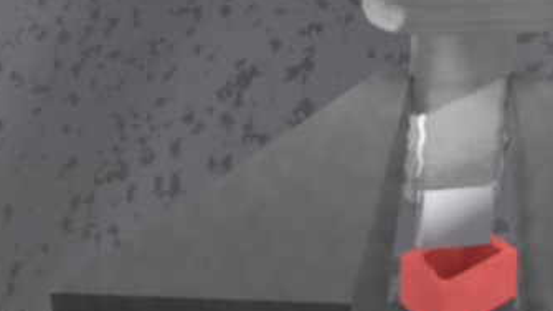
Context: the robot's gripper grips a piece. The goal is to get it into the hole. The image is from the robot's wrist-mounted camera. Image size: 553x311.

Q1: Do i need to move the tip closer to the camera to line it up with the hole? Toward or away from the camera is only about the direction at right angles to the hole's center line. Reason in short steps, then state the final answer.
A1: Tip at (449, 233), hole at (459, 253)
Gap along the axis ≈ 5.1 mm
Pushed straight in, it lands at (449, 258)
Its miss has a component of 5.5 px closer to the camera
Scale that way ≈ 3.44 px/mm
Offset = 5.5 / 3.44 = 1.6 mm
Answer: No

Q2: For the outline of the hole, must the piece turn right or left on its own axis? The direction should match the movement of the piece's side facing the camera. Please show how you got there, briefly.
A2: Across its tip, its midline runs from (414, 236) to (483, 230)
Matched to the hole, that would run from (421, 246) to (476, 221)
So it's rolled about 27° left
Answer: Right

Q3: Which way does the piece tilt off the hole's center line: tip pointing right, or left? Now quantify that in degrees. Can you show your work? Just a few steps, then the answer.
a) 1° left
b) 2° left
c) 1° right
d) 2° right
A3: Tip at (449, 233)
30 mm back along its center line: (461, 79)
If it were straight, that would be at (453, 76)
The difference has a component of 8.1 px right
At about 6.12 px/mm, that's 8.1 / 6.12 = 1.3 mm
Its back end leans asin(1.3 / 30) = 2° that way, so its tip points left
Answer: b

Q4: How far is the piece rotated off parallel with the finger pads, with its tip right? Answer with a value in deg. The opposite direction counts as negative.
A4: -2

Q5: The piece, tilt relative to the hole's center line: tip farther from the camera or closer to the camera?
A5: Farther
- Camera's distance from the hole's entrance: 15.8 cm
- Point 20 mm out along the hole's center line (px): (462, 154)
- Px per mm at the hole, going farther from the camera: 3.4
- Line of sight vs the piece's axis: 54°
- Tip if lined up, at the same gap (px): (460, 228)
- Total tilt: 3°
